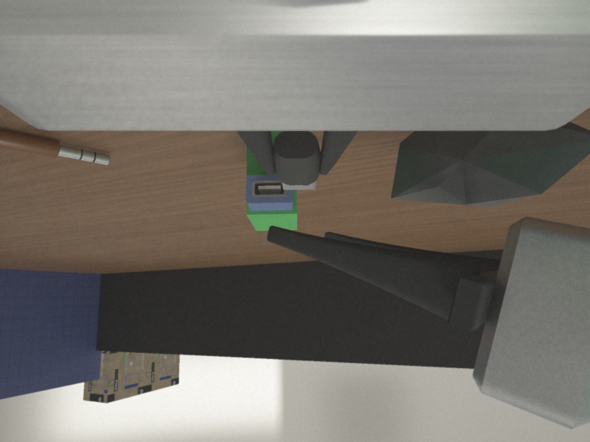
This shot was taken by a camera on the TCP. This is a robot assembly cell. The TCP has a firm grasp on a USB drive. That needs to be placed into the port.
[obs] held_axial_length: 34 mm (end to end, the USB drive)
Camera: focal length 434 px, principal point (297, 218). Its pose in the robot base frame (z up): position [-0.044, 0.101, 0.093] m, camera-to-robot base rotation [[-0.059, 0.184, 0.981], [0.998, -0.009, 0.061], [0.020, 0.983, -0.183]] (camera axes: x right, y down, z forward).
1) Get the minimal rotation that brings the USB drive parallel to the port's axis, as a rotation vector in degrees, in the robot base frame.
[0, 6, -2]
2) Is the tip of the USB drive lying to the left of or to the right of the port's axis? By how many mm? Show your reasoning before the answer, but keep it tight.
Tip at (299, 184), port at (269, 188)
Gap along the axis ≈ 25.1 mm
Pushed straight in, it lands at (299, 199)
Its miss has a component of 29.9 px to the right
Scale that way ≈ 2.35 px/mm
Offset = 29.9 / 2.35 = 12.7 mm
Answer: 12.7 mm right
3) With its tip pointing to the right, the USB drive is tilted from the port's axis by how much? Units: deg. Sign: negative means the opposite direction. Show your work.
Tip at (299, 184)
30 mm back along its center line: (296, 149)
If it were straight, that would be at (300, 158)
The difference has a component of 3.8 px to the left
At about 3.32 px/mm, that's 3.8 / 3.32 = 1.1 mm
Its tail end leans asin(1.1 / 30) = 2° that way, so its tip points to the right
Answer: +2
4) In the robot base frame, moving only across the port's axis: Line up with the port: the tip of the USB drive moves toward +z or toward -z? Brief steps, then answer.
Move to the right ≈ -12.7 mm, along [-0.06, 1.00, 0.02]
Move toward the bottom of the picture ≈ -4.8 mm, along [0.00, -0.02, 1.00]
z: -12.7 × 0.02 + -4.8 × 1.0 = -5.1 mm
Answer: -z
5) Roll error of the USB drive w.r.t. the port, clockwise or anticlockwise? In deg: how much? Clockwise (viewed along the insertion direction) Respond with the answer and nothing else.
1° clockwise
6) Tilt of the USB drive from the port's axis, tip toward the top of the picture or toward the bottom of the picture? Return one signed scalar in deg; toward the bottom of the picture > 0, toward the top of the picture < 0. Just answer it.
+5
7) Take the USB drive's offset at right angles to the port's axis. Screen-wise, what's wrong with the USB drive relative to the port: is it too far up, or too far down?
It's too far down on the screen.
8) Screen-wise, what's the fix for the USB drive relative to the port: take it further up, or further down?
Take it further up on the screen.
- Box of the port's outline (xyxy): [254, 182, 284, 194]
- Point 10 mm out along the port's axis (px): (267, 182)
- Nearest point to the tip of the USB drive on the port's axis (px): (265, 171)
